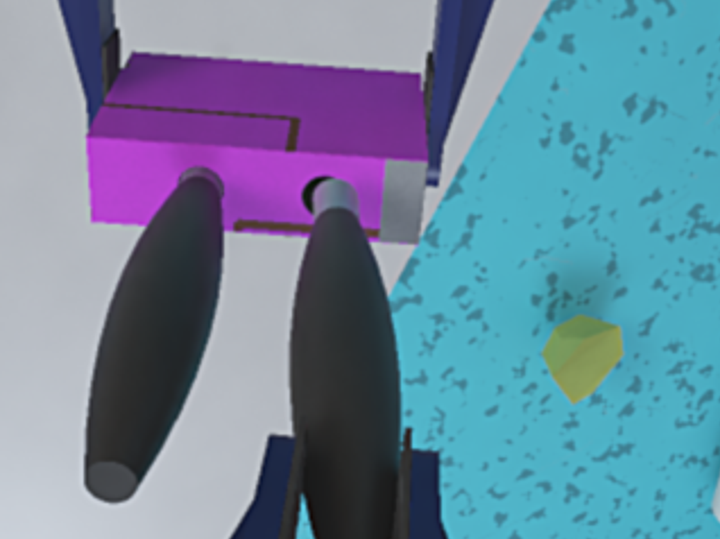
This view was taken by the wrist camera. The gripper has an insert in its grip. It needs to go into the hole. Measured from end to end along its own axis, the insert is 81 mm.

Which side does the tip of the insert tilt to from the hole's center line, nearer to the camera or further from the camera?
Nearer

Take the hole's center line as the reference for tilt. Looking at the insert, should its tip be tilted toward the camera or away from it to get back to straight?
away

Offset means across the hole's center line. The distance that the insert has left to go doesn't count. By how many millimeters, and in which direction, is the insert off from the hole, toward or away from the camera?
3.1 mm toward the camera

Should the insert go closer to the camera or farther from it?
Farther

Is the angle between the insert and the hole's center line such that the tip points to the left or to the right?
Left

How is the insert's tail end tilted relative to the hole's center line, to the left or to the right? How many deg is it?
3° right

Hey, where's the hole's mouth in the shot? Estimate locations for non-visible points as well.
(324, 197)

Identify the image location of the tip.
(335, 193)

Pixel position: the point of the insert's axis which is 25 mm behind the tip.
(339, 278)

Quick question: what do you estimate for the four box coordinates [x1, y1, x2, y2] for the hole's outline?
[302, 176, 347, 217]

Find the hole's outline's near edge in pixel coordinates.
(326, 176)

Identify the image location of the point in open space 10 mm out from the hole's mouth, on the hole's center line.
(321, 225)

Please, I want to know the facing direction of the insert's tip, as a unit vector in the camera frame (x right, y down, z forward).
[-0.05, -0.59, 0.81]

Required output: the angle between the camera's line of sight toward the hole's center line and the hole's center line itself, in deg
25

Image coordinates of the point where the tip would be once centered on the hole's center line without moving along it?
(323, 210)

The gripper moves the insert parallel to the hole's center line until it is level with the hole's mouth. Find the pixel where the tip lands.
(336, 179)

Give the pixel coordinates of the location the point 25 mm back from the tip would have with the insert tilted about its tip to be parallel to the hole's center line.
(328, 272)
